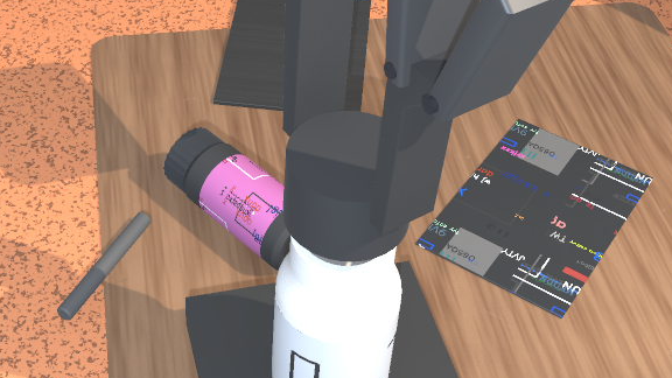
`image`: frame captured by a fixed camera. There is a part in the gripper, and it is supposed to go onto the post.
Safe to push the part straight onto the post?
Yes. It's lined up and straight, so guide it straight on.
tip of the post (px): (344, 232)
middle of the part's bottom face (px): (346, 214)
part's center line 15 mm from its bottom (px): (349, 178)
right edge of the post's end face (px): (395, 238)
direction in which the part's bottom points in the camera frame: [-0.04, 0.76, 0.65]
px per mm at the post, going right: 3.3
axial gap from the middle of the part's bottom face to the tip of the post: 8.1 mm
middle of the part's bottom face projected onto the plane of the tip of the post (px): (344, 232)
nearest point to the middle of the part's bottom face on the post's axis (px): (346, 214)
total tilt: 0.1°
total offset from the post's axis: 0.0 mm
